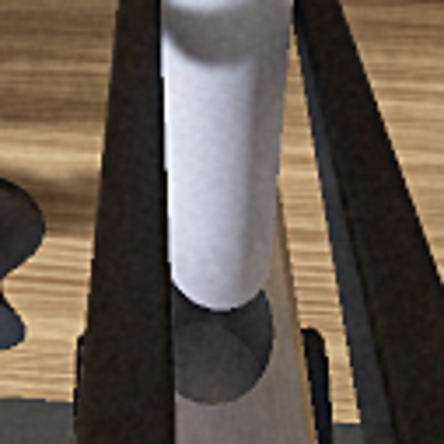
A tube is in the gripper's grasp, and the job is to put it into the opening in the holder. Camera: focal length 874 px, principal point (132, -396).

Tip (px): (217, 246)
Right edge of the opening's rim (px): (273, 330)
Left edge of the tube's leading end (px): (163, 240)
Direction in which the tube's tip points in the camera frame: [0.02, 0.89, 0.45]
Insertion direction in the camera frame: [0.02, 0.89, 0.45]
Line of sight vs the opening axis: 24°
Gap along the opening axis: 18 mm
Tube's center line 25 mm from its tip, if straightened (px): (221, 143)
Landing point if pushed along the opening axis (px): (215, 310)
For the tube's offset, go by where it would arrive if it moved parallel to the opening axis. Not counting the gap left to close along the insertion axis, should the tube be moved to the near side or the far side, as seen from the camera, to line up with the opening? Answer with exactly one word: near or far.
near
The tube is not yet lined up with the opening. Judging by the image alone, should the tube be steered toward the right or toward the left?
Toward the left
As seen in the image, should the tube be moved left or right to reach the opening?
Left
